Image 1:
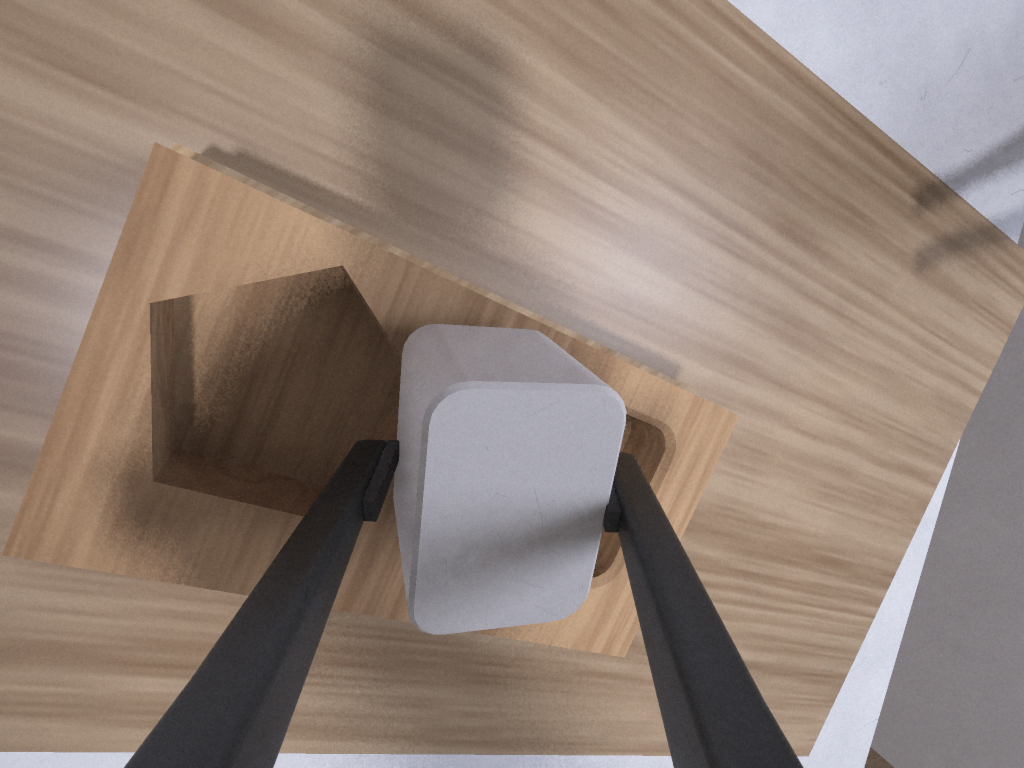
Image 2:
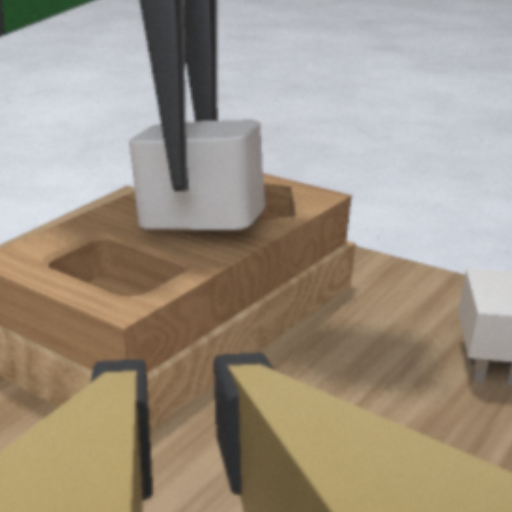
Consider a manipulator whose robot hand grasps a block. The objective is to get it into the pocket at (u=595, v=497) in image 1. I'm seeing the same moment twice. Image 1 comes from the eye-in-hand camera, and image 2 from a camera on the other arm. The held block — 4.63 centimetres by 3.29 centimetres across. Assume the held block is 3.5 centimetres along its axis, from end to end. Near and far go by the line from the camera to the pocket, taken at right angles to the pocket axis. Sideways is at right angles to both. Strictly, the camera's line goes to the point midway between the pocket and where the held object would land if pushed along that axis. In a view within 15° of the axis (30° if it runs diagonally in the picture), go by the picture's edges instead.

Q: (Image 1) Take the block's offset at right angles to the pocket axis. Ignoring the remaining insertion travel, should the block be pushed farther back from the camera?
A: Yes.

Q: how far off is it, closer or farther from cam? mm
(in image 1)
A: closer, 43.3 mm

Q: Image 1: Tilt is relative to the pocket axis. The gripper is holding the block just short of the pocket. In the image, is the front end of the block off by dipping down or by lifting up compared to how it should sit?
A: up

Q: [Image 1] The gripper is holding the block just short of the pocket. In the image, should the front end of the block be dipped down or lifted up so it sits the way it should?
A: down

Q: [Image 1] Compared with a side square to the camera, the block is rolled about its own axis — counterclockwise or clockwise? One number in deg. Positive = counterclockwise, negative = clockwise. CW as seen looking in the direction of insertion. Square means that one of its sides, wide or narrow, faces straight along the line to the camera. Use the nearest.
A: -29

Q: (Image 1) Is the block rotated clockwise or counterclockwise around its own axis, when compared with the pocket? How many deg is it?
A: Counterclockwise, 20 deg
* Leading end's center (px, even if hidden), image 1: (472, 427)
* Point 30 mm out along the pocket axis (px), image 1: (664, 555)
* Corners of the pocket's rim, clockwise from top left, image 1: (581, 396), (677, 435), (607, 586), (506, 562)
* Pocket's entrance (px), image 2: (115, 262)
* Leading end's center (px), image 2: (202, 217)
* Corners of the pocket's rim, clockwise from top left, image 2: (40, 261), (100, 232), (191, 264), (131, 297)
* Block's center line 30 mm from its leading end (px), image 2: (195, 143)
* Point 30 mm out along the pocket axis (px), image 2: (112, 188)
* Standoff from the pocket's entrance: 6.3 mm
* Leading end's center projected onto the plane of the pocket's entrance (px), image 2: (202, 231)
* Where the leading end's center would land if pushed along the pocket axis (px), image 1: (464, 419)
